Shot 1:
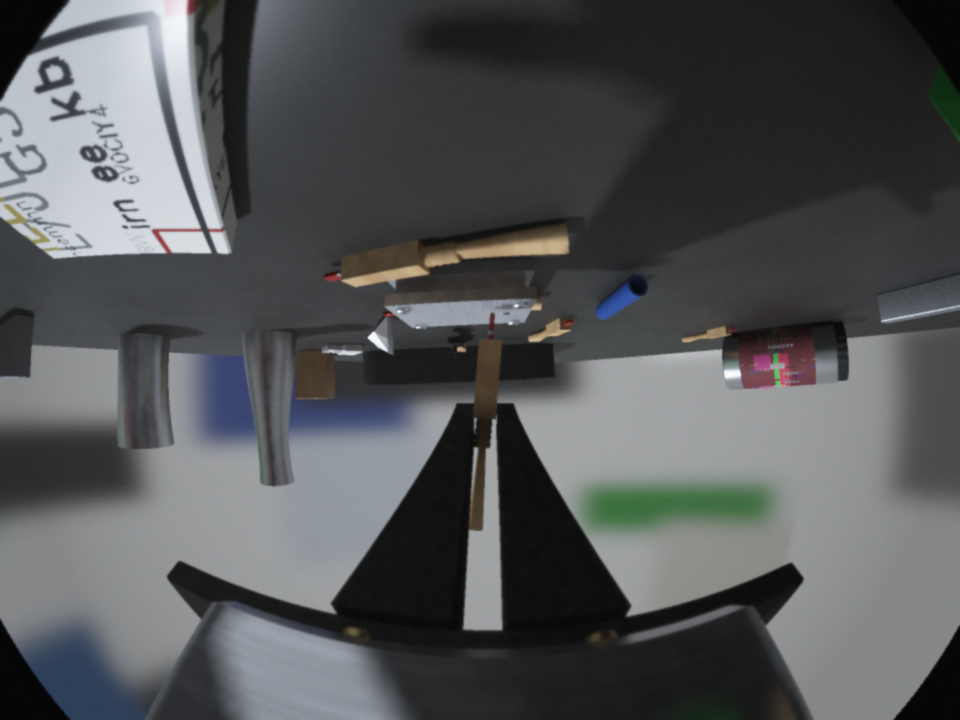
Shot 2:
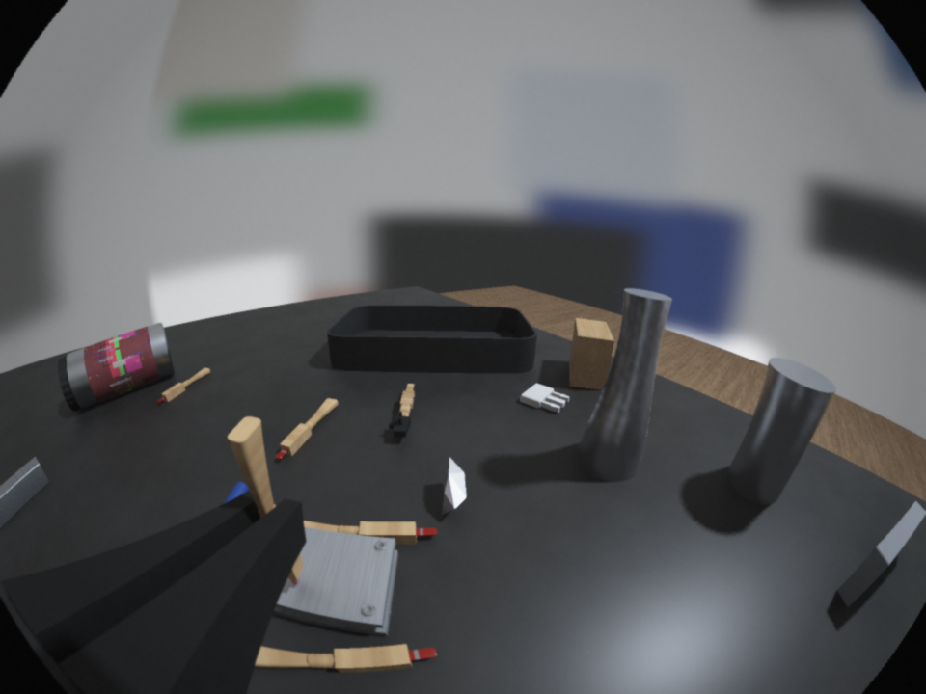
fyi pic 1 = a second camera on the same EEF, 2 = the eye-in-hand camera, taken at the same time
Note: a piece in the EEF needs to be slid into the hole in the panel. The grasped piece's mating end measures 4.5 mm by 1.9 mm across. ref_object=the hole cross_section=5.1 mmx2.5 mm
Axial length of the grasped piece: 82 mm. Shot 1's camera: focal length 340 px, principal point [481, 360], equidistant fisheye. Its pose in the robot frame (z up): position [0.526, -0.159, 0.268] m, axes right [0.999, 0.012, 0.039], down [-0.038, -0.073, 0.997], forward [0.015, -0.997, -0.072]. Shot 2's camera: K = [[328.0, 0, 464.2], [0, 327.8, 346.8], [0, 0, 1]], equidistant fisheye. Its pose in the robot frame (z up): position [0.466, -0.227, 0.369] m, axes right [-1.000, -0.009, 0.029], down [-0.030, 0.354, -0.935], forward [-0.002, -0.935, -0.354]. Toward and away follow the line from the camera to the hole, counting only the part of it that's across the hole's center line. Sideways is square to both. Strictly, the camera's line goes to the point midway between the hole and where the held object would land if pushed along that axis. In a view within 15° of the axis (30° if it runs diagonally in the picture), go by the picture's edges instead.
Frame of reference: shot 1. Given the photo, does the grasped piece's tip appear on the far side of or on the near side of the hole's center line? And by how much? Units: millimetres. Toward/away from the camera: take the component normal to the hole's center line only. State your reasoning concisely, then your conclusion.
Shot 1: tip at [492, 313], hole at [506, 313]
Shot 2: tip at [296, 581], hole at [293, 562]
Let g be the gap along the axis, d the offset away from shot 1's camera, and s the offset to the right in shot 1
s ≈ -5.5 mm
In shot 1 it looks -0.3 mm out along the axis: 0.98 g + 0.21 d = -0.3
In shot 2 it looks -3.4 mm across the axis (right is positive): 0.68 d - 0.74 s = -3.4
Solving: g = 2.0 mm, d = -11.0 mm
Final answer: near side, 11.0 mm
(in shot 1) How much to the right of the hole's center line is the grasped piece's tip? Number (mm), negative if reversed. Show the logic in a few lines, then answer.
Tip at [492, 313], hole at [506, 313]
Gap along the axis ≈ 2.0 mm
Pushed straight in, it lands at [492, 308]
Its miss has a component of 14.0 px left
Scale that way ≈ 2.56 px/mm
Offset = 14.0 / 2.56 = 5.5 mm
Final answer: -5.5
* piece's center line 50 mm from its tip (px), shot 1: [482, 447]
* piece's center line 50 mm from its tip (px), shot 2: [267, 508]
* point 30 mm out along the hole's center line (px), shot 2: [270, 521]
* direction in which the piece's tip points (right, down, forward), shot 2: [-0.15, 0.93, 0.35]
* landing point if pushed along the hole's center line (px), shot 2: [298, 584]
